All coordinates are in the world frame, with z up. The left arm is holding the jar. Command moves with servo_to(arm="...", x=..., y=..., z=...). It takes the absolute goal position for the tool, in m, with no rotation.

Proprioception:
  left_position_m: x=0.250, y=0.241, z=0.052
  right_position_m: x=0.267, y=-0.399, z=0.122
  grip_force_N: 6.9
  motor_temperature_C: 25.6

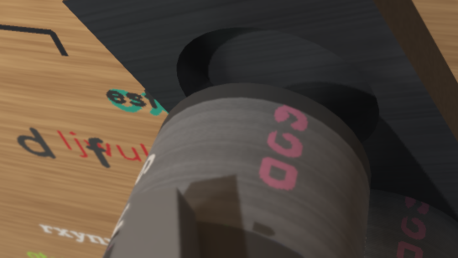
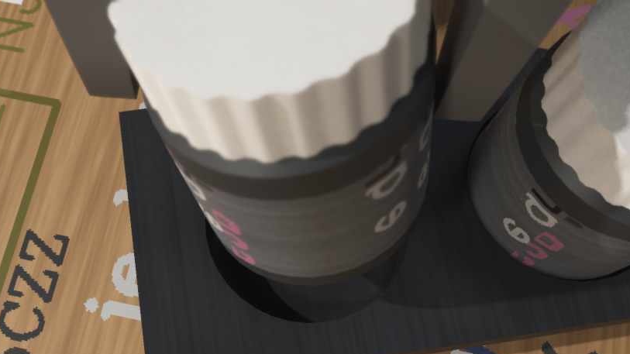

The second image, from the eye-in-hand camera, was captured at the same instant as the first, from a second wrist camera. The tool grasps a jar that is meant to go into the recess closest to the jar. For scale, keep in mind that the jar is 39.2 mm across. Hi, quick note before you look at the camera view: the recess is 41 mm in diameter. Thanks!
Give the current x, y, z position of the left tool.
x=0.250, y=0.241, z=0.052
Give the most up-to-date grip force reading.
6.9 N
